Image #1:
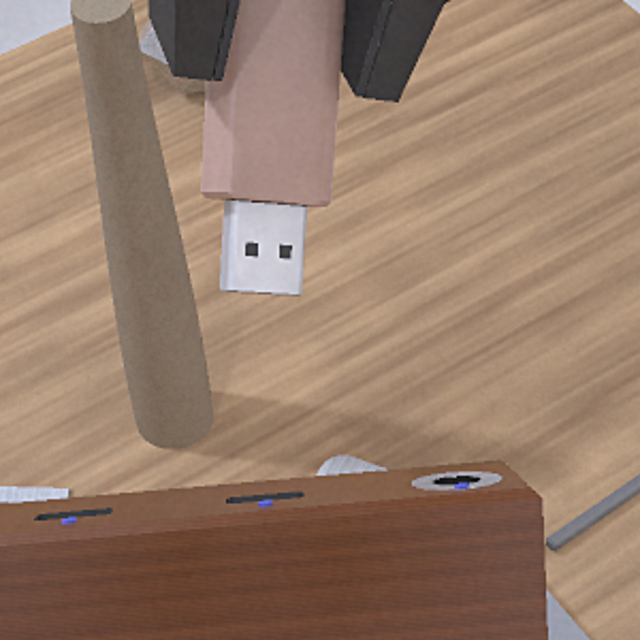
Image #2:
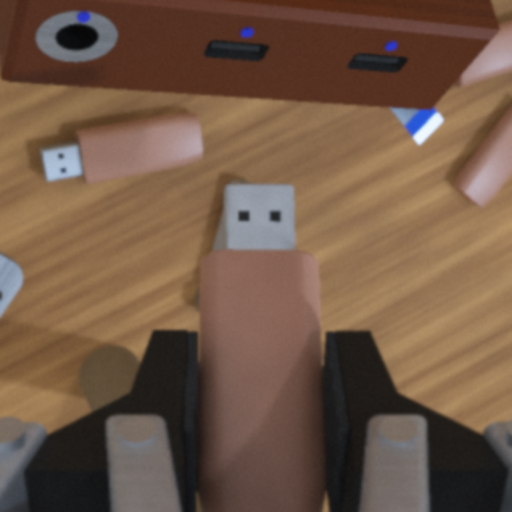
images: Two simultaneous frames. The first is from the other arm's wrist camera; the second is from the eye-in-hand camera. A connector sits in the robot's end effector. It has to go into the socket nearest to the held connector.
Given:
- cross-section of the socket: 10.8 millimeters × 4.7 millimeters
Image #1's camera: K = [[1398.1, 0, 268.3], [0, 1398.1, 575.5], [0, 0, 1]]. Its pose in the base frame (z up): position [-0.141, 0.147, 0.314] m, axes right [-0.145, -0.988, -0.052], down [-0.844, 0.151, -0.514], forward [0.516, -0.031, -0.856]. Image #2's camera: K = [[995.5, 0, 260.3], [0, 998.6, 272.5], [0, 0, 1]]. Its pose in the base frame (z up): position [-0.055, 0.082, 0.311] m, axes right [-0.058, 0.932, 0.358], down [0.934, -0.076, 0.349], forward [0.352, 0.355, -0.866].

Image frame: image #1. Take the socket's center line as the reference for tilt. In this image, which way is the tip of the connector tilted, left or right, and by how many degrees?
Left, 9 degrees
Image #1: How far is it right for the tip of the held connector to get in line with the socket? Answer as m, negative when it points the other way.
-0.002
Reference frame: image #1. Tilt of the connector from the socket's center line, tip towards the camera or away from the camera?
towards
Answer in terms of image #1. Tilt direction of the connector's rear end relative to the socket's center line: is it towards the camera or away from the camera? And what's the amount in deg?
away, 2°
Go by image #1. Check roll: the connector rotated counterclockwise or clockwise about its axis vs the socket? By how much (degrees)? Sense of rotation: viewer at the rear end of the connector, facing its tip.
counterclockwise, 18°
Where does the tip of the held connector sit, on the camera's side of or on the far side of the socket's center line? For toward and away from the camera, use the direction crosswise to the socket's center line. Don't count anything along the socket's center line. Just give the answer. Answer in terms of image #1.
camera's side
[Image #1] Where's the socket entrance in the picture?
[265, 497]
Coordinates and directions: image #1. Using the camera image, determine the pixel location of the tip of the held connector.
[260, 293]
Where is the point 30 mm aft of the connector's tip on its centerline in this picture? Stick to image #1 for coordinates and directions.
[275, 55]
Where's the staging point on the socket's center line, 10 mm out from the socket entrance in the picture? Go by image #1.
[258, 426]
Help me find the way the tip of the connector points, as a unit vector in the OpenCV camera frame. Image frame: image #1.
[-0.06, 0.98, 0.21]
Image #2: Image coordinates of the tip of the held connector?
[258, 190]
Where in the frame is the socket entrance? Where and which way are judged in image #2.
[236, 50]
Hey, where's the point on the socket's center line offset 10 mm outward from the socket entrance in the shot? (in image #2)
[246, 101]
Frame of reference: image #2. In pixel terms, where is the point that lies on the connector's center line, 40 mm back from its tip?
[261, 448]
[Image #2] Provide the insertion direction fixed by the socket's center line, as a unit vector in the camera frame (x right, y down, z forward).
[-0.16, -0.91, 0.39]
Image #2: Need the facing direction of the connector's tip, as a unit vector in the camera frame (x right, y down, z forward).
[-0.01, -0.91, 0.41]
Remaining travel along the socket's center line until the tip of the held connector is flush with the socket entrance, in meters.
0.028 m
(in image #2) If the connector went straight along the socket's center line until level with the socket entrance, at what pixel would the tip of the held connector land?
[230, 41]
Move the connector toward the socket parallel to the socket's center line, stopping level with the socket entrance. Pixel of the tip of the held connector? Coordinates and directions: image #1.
[278, 499]
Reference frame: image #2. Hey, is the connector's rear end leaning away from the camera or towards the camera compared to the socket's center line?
towards
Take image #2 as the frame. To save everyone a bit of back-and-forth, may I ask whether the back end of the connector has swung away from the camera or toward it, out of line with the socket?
Toward
